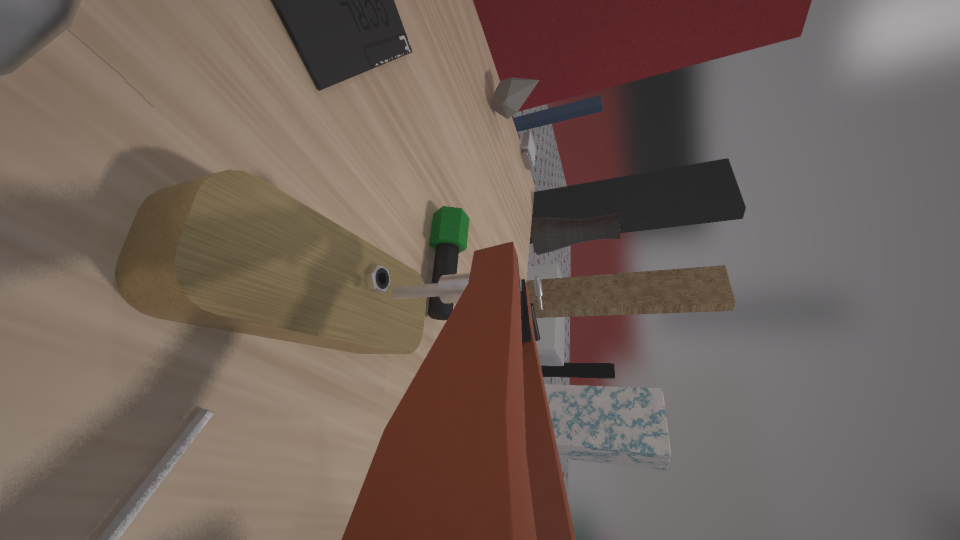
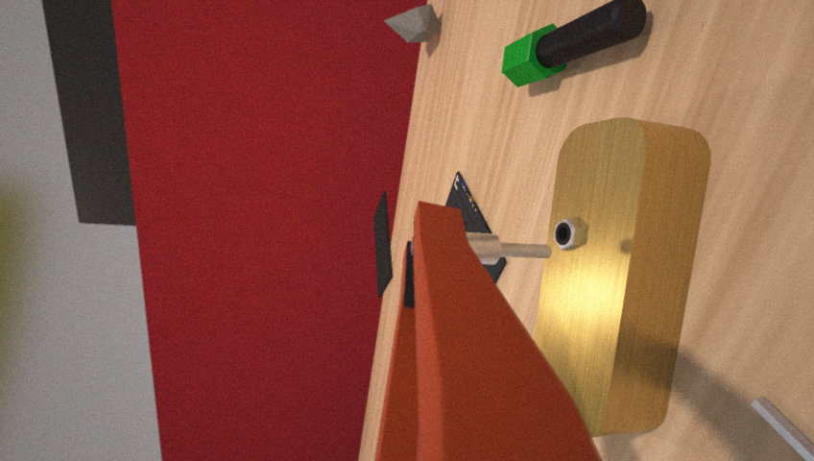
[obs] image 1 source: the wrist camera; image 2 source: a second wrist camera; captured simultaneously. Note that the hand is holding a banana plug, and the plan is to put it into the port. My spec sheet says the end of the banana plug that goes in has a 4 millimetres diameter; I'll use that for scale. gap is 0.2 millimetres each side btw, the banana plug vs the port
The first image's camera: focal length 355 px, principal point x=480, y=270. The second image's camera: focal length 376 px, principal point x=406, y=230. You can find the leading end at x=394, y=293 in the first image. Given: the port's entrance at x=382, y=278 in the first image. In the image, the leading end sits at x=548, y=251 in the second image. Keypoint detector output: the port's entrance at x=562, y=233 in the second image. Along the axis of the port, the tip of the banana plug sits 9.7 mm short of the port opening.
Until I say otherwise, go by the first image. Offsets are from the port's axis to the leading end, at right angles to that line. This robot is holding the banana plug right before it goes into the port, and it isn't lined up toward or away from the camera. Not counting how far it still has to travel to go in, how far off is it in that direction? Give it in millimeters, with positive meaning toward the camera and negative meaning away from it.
+6.8 mm
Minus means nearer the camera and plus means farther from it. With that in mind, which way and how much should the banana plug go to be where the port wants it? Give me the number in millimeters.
+6.8 mm
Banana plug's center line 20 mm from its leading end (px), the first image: x=450, y=288
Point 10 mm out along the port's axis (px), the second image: x=535, y=232
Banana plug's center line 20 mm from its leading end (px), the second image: x=486, y=248
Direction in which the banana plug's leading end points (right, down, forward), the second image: [0.96, 0.05, 0.27]
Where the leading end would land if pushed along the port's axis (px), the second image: x=576, y=252
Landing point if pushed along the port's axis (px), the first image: x=370, y=294
